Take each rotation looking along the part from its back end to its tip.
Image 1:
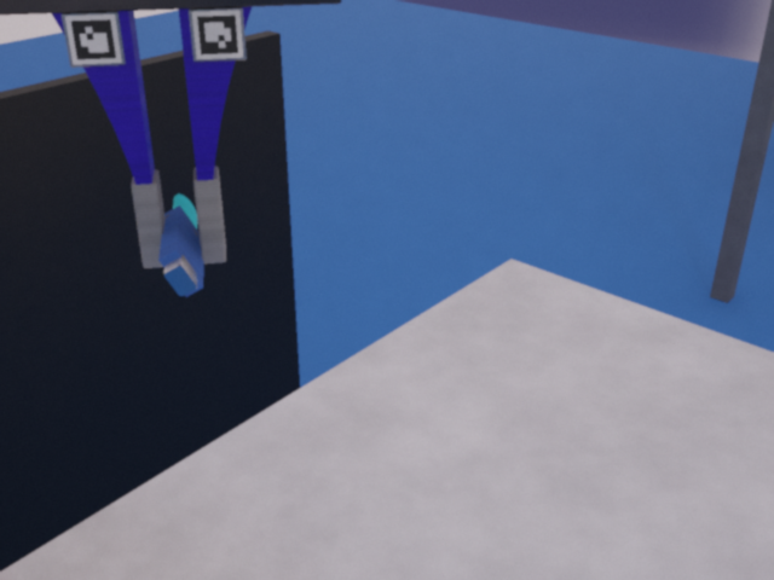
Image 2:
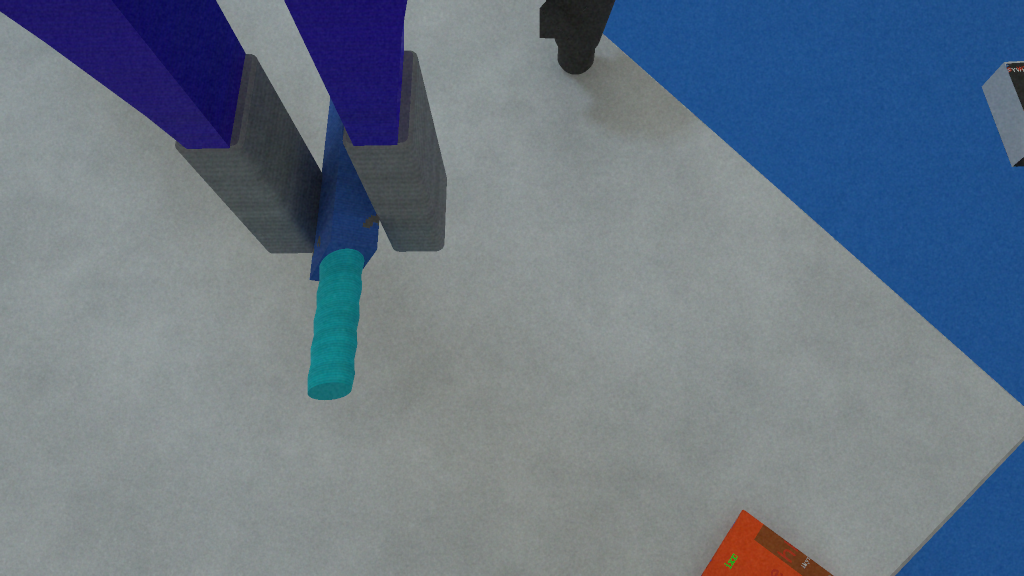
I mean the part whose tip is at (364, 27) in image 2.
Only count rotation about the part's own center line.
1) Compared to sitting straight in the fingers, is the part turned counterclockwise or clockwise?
clockwise
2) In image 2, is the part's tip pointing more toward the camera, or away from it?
away
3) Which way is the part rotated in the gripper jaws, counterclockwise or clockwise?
clockwise
